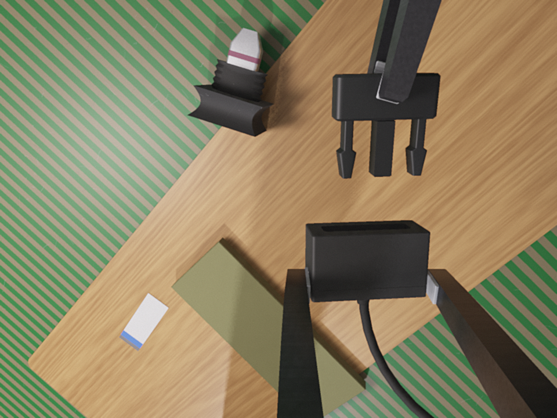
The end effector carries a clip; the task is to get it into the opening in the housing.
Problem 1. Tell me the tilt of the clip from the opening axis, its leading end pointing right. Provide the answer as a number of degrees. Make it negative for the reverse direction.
-1
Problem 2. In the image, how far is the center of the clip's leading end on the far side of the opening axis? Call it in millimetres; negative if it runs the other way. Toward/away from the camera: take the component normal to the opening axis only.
-3.2
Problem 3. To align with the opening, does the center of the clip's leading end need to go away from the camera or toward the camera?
Away
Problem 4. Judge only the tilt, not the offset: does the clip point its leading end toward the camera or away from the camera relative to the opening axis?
Away
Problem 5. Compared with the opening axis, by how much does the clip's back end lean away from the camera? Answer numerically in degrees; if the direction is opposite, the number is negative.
-6
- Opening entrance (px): (365, 227)
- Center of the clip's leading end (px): (379, 174)
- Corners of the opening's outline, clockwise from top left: (320, 226), (404, 223), (412, 228), (324, 231)
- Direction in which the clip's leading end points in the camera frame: [0.01, 0.94, 0.33]
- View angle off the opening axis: 75 degrees
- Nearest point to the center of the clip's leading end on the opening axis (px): (367, 173)
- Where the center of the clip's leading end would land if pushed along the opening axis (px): (377, 229)
